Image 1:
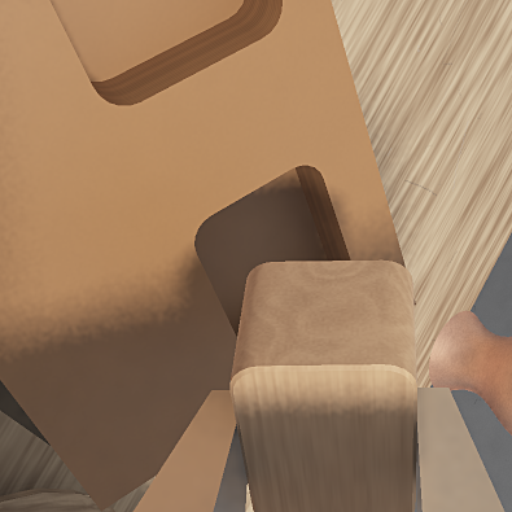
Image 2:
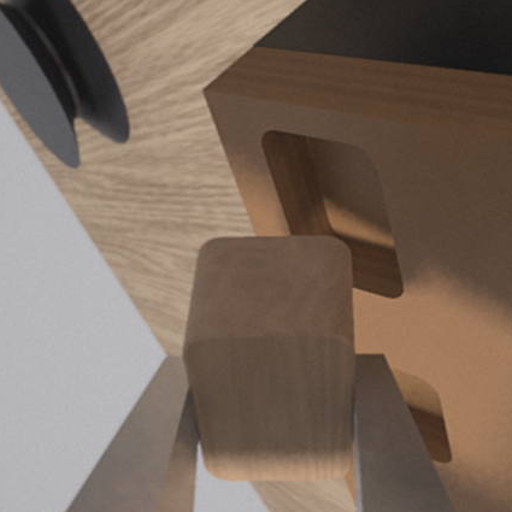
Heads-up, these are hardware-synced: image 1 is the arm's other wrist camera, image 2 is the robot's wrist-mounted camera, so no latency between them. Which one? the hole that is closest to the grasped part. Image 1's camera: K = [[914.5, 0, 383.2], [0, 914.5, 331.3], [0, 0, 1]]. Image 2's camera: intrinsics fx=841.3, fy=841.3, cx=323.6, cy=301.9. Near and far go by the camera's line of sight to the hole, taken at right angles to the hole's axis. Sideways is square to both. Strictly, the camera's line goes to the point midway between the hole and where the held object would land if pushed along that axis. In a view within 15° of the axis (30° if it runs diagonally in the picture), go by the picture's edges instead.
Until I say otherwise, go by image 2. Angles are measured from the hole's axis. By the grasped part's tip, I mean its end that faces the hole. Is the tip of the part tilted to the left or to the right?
The tip is tilted to the left.
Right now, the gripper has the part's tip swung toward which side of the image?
Left
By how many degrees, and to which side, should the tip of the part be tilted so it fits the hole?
25° to the right
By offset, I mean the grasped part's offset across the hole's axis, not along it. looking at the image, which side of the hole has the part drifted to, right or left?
right
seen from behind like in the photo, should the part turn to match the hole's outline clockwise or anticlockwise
anticlockwise
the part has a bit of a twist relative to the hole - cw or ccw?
cw
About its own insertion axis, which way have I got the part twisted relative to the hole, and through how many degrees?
Clockwise, through 12 degrees.
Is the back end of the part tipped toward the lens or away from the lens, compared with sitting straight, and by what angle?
Toward the lens, 24°
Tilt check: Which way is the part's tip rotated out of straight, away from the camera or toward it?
The tip is rotated 24° away from the camera.
